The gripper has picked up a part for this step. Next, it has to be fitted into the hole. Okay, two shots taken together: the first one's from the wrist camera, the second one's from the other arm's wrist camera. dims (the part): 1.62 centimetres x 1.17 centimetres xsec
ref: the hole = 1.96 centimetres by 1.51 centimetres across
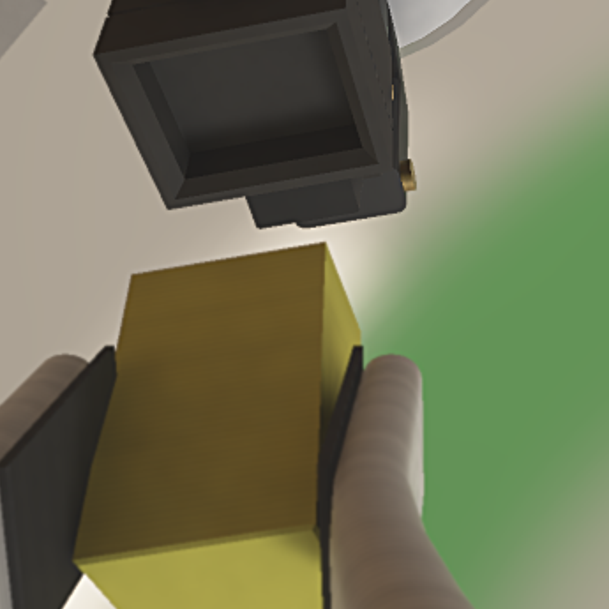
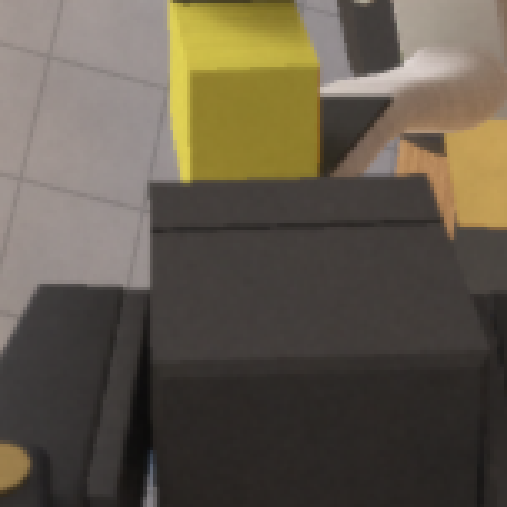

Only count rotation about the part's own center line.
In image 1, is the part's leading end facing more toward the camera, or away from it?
Away
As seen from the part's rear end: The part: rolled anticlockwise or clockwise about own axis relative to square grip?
Anticlockwise
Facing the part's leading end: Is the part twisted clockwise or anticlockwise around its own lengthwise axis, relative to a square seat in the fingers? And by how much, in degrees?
Clockwise, 10 deg
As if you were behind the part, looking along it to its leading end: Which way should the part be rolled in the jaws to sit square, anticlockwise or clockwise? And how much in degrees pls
Clockwise, 10 deg
